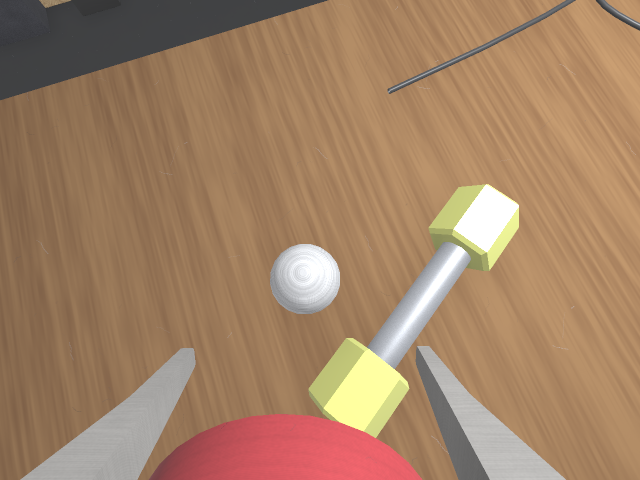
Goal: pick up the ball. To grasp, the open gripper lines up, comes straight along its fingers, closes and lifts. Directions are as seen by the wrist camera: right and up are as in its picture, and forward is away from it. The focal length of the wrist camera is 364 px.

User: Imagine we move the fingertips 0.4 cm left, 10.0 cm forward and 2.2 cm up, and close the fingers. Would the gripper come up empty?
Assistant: No

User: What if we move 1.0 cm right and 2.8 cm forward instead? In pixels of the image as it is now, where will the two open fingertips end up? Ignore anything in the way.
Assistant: (232, 339) and (421, 337)

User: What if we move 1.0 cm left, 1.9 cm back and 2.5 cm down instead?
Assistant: (153, 432) and (402, 430)

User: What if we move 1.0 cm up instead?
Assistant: (194, 335) and (416, 333)

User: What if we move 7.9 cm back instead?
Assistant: (83, 459) and (503, 457)

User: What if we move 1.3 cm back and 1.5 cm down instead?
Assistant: (183, 402) and (424, 401)

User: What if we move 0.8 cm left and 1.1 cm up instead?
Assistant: (176, 331) and (397, 329)

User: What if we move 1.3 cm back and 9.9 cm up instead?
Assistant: (183, 131) and (424, 127)
